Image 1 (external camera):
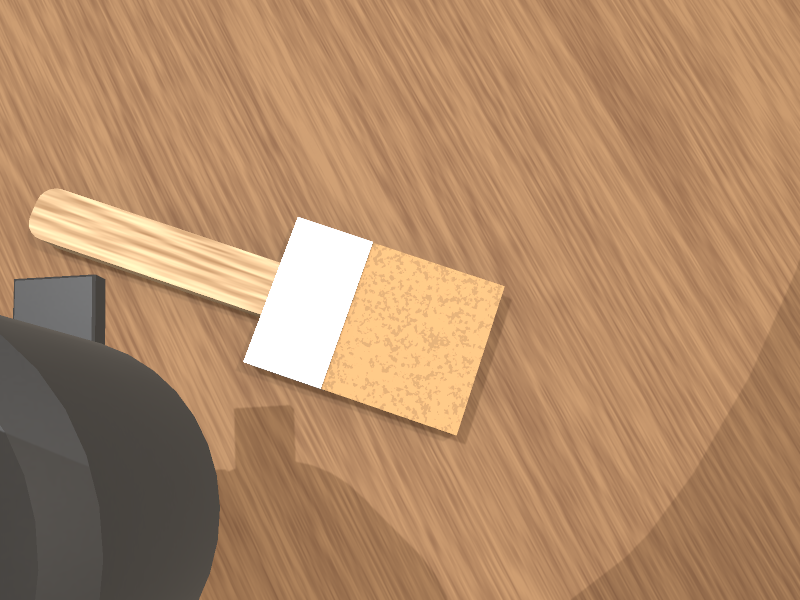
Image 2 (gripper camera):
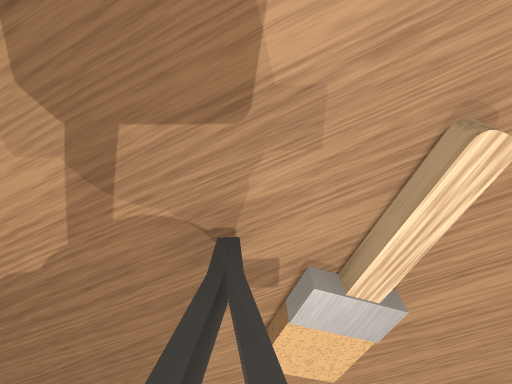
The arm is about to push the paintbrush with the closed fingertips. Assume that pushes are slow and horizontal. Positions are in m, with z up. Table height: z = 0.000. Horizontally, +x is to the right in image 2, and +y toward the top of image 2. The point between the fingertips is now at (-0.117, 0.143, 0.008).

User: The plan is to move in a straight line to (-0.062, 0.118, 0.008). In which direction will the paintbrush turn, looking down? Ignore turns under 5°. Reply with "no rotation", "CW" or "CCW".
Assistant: CW
